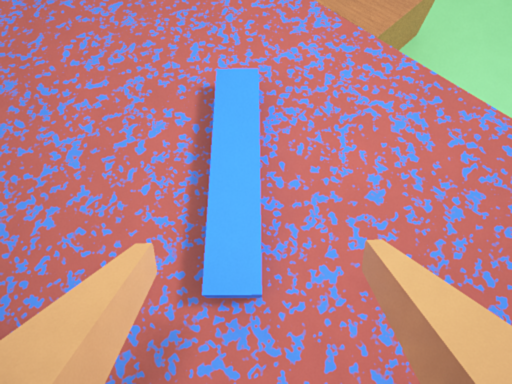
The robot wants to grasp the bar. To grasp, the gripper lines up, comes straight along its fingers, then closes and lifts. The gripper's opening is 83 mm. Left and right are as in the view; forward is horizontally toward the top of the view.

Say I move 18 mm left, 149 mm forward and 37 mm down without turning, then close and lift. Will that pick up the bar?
No

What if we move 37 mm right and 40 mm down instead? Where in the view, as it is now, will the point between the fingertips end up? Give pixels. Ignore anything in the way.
(329, 273)

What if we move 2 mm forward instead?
(258, 251)

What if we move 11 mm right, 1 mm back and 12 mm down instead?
(284, 264)

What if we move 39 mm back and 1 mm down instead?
(259, 369)

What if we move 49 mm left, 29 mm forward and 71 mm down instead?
(184, 237)

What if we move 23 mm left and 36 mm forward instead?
(206, 175)

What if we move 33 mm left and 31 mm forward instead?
(183, 187)

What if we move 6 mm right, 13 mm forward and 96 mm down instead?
(267, 268)
